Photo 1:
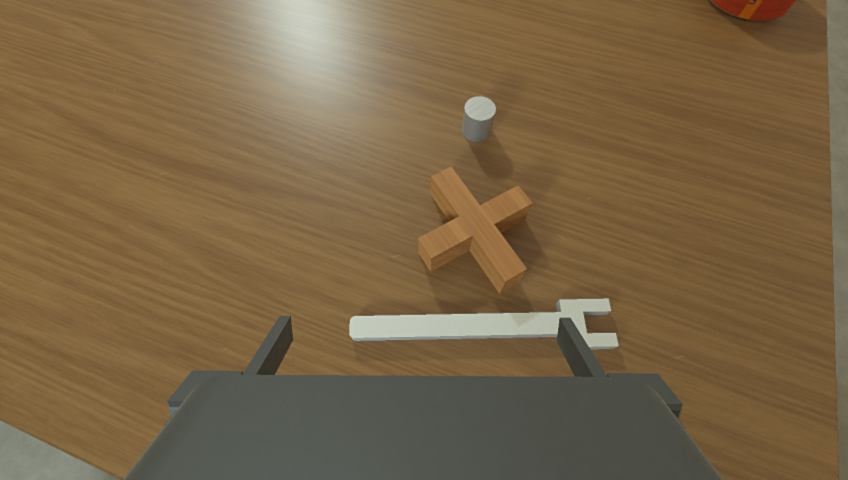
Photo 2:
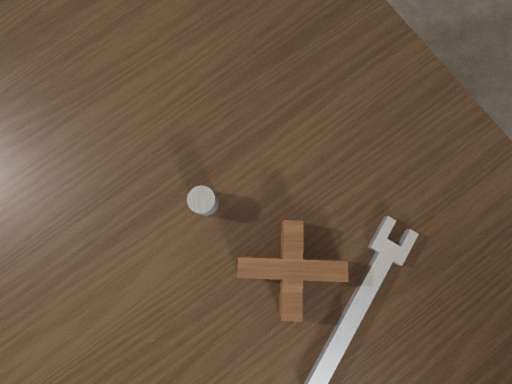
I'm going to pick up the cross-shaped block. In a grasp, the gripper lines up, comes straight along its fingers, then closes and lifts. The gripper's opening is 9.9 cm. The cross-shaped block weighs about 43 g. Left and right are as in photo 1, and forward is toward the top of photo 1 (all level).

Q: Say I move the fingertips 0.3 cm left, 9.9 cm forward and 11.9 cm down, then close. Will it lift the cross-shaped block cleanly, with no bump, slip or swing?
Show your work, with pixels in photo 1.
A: Open fingertips: (351, 232) and (488, 233)
Their height above the table: 1.5 cm
Way in: a finger hits the cross-shaped block at (497, 248).
Answer: No.

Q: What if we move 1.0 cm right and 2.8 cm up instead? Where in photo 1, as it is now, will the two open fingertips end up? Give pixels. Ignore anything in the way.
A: (299, 305) and (613, 306)

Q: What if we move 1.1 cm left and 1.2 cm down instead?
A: (272, 334) and (520, 335)

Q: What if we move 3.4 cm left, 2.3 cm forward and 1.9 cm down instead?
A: (232, 286) and (459, 288)

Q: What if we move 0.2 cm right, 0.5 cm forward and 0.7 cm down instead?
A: (304, 318) and (556, 320)

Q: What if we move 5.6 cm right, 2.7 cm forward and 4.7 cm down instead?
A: (437, 296) and (637, 297)

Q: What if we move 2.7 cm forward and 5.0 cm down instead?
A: (326, 298) and (522, 299)

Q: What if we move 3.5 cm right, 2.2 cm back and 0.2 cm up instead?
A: (382, 389) and (667, 390)

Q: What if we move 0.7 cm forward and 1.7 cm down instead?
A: (305, 321) and (543, 322)
